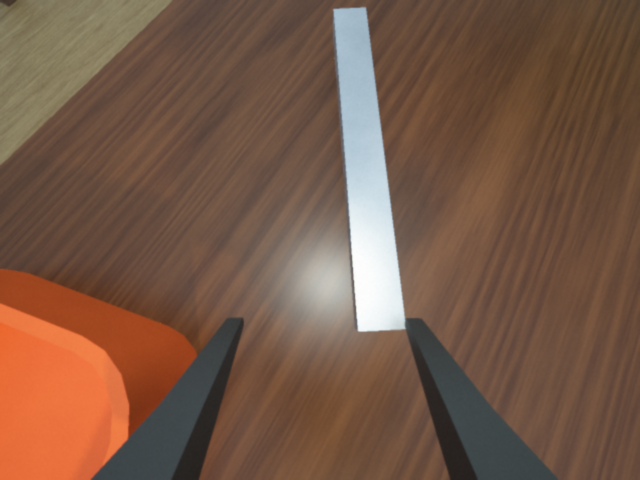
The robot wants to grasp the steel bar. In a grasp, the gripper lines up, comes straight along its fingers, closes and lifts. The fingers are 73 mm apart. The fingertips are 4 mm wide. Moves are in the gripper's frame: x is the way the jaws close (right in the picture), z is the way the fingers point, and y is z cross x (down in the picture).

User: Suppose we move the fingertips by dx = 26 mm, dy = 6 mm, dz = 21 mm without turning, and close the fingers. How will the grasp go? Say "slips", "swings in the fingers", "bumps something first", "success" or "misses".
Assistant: swings in the fingers

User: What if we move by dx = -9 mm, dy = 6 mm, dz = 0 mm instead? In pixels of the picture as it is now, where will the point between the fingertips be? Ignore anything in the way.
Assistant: [304, 329]

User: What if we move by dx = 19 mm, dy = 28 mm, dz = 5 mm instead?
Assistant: [359, 351]

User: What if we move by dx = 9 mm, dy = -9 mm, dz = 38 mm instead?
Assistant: [339, 256]

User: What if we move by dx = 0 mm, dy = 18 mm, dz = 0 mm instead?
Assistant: [323, 346]

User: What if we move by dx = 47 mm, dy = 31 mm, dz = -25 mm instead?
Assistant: [433, 417]

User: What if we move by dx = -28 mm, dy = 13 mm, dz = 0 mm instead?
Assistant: [266, 338]
